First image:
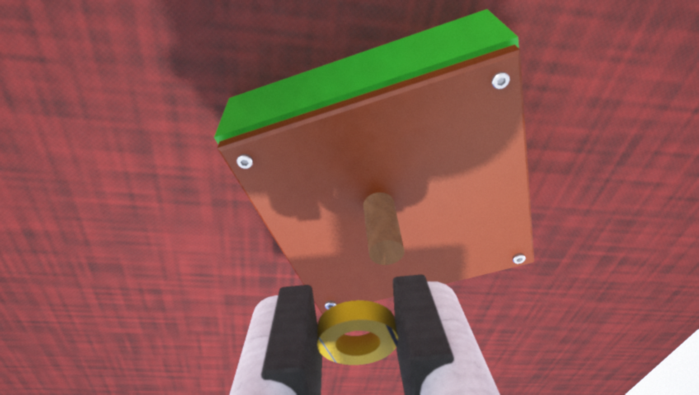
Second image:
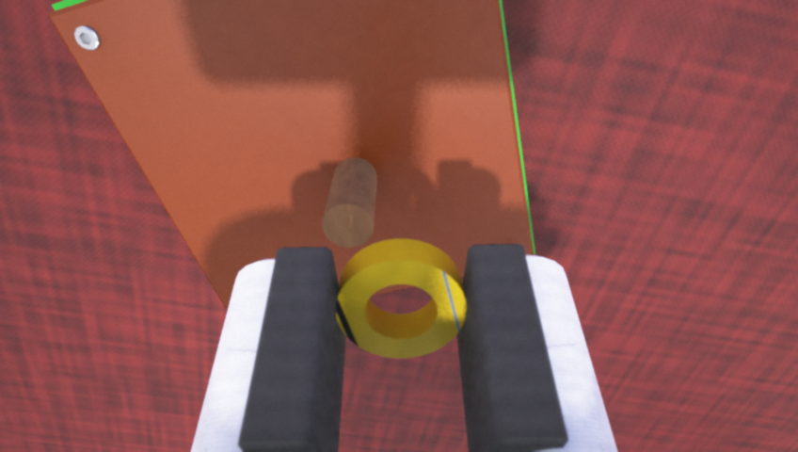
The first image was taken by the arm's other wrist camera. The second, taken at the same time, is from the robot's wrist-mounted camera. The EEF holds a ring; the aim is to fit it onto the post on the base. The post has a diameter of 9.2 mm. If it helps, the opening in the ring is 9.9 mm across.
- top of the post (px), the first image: (386, 252)
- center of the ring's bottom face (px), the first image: (356, 323)
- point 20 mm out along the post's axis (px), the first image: (397, 318)
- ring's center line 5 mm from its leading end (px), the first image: (357, 343)
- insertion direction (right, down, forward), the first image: [-0.05, -0.63, 0.78]
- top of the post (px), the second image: (347, 226)
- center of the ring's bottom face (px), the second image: (400, 288)
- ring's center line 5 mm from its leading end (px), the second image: (401, 312)
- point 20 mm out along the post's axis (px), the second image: (336, 300)
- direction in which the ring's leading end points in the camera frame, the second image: [-0.01, -0.53, 0.85]
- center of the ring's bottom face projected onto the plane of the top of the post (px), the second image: (399, 218)
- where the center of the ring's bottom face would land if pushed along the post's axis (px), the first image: (351, 260)
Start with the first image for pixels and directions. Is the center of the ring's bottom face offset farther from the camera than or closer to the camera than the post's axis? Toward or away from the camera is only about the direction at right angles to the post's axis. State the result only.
farther
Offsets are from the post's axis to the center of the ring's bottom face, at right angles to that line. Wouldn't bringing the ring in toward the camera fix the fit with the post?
Yes
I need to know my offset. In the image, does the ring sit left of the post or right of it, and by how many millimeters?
Left of it, 9.4 mm
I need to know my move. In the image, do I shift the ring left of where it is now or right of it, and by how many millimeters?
Right of it, 9.4 mm
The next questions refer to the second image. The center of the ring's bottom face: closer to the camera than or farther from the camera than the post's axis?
closer
